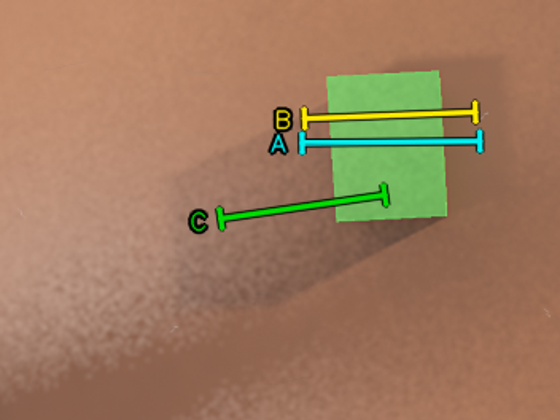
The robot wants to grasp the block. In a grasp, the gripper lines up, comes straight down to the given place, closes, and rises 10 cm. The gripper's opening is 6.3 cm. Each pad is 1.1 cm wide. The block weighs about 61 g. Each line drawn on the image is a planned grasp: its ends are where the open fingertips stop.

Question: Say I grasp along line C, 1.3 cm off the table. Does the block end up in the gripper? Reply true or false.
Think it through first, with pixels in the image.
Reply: Open fingertips: [220, 218] and [384, 195]
Way in: a finger hits the block at [376, 177].
Answer: false
